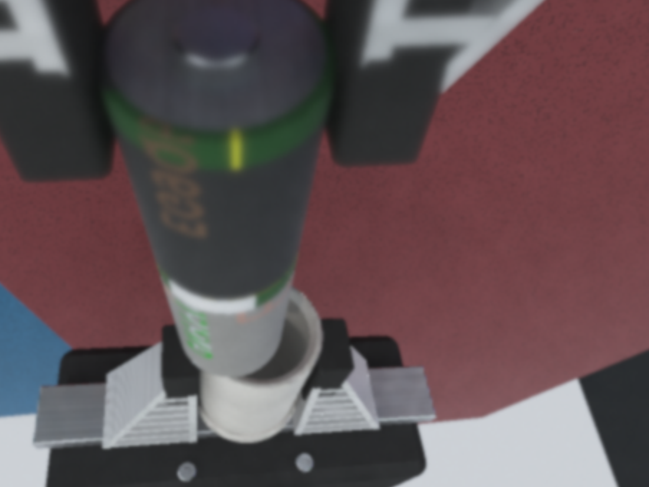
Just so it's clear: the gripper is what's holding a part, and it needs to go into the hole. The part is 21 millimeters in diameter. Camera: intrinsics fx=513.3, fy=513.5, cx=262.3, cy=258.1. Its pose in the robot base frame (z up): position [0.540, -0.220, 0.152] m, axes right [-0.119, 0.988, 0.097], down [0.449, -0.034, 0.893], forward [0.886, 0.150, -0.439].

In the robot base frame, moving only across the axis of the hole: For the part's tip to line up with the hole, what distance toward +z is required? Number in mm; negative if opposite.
-0.5
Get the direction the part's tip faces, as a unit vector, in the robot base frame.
[1.00, 0.08, 0.03]
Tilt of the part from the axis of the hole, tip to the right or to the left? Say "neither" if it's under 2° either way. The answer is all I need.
Right
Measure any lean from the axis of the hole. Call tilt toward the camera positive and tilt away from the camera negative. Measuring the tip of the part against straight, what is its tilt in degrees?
-5°
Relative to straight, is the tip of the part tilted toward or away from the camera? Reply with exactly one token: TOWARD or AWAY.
AWAY
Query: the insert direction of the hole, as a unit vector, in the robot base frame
[1.00, 0.00, 0.09]
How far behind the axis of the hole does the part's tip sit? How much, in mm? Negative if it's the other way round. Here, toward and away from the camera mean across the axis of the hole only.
-2.4
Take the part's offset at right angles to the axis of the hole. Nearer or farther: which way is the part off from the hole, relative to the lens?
Nearer
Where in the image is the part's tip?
(231, 327)
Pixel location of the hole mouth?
(261, 329)
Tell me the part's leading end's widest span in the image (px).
101 px
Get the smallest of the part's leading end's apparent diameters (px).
95 px
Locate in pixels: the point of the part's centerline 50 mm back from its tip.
(223, 183)
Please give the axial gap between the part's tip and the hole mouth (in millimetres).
2.9 mm
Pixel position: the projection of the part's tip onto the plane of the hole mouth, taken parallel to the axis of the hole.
(230, 333)
